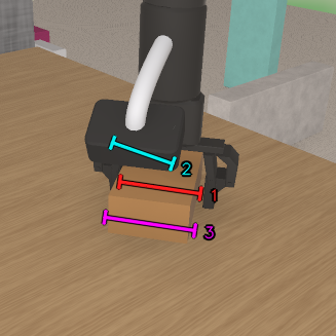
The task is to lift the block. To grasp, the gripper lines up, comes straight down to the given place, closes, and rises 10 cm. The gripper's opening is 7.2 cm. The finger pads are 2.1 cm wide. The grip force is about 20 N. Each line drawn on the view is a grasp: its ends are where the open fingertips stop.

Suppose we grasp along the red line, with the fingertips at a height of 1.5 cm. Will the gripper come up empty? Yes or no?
No
